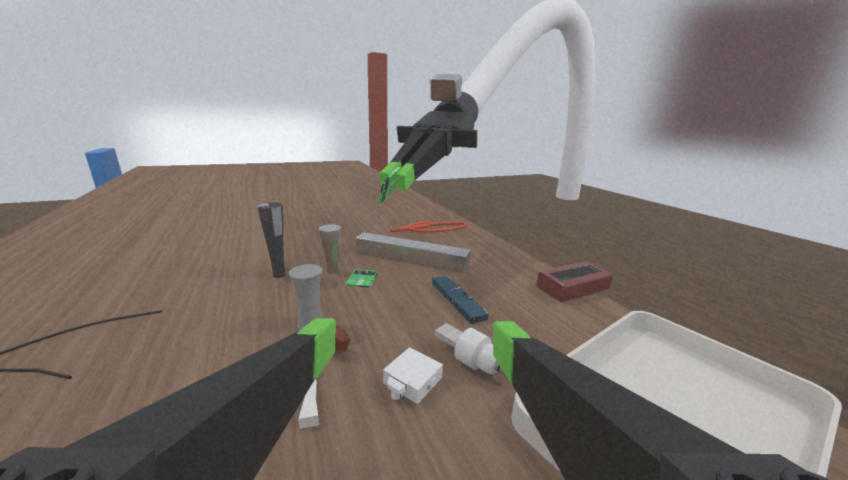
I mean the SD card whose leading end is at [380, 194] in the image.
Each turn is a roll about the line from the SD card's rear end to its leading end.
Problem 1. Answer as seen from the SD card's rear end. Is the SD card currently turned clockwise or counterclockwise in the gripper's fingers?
Counterclockwise
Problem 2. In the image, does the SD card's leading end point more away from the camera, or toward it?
Toward
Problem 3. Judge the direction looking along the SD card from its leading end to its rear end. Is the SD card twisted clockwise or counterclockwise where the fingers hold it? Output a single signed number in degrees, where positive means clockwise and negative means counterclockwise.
20
